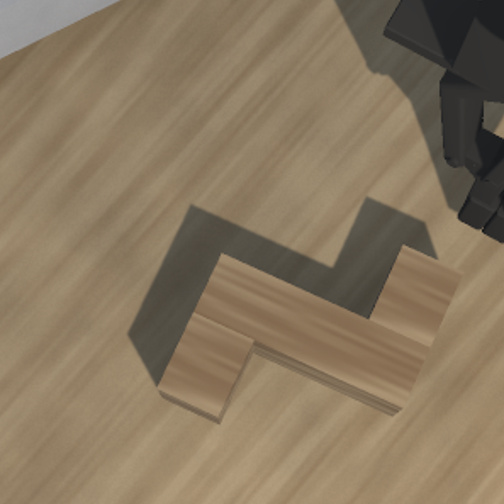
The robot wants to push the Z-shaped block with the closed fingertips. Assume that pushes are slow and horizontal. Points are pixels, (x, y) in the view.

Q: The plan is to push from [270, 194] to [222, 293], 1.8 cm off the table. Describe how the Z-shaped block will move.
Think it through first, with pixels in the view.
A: In the view, it goes mostly down.
The center of mass is at [309, 336].
The push's line passes left of the center of mass.
Pushing down, left of the center of mass, turns it counterclockwise.
Answer: It slides, and turns counterclockwise by about 20° (seen from above).
